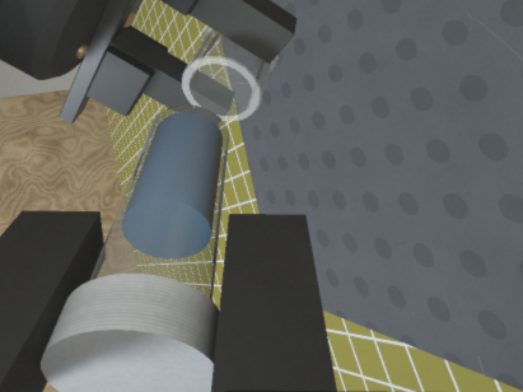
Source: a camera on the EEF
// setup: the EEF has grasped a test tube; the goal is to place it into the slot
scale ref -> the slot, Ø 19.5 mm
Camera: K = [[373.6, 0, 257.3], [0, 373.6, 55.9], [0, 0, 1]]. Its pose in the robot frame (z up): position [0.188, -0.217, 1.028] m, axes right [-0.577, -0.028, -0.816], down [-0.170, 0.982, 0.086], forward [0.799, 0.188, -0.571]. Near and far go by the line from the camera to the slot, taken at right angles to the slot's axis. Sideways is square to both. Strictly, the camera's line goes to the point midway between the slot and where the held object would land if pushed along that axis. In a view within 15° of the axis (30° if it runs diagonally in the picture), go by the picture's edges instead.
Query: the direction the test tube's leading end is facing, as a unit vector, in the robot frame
[0.78, -0.30, -0.55]

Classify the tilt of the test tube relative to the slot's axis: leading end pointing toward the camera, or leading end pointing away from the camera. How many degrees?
Away, 9°

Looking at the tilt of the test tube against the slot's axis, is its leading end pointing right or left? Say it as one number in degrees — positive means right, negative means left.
-8

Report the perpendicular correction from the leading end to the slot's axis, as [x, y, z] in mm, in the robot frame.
[1.9, 5.9, -1.5]

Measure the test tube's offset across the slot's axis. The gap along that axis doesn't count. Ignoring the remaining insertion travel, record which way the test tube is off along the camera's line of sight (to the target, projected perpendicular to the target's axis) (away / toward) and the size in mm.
Toward, 5.9 mm

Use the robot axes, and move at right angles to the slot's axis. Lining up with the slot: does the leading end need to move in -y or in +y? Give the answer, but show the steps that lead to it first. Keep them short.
Move right ≈ 2.4 mm, along [-0.54, 0.40, -0.74]
Move away from the camera ≈ 5.9 mm, along [0.55, 0.83, 0.04]
y: 2.4 × 0.4 + 5.9 × 0.83 = 5.9 mm
Answer: +y
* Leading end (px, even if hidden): [190, 134]
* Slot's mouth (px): [220, 91]
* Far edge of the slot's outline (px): [210, 112]
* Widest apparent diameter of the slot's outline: 66 px
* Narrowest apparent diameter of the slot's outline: 49 px
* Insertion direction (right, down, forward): [0.20, -0.54, 0.82]
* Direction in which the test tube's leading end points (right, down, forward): [0.00, -0.47, 0.88]
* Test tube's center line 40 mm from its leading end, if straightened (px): [95, 330]
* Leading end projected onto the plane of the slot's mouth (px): [219, 73]
